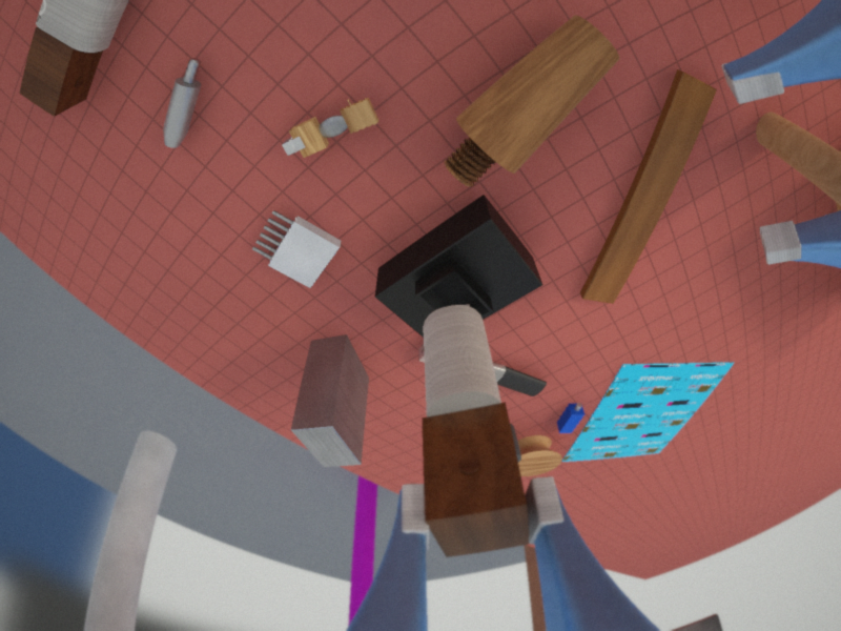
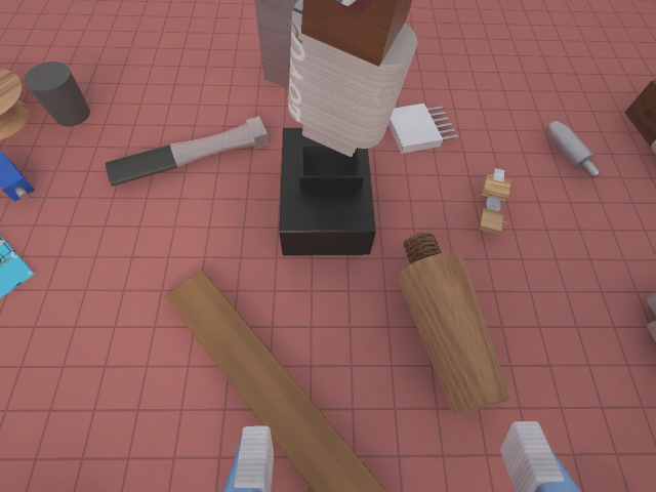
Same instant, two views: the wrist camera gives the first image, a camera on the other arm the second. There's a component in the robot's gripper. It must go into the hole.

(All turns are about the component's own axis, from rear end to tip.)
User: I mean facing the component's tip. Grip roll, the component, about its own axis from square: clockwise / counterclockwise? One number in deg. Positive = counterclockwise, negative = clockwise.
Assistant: -13.9

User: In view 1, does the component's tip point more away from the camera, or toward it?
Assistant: away

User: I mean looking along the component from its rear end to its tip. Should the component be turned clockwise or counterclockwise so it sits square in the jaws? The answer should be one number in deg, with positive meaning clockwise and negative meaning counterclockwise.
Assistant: +13.9
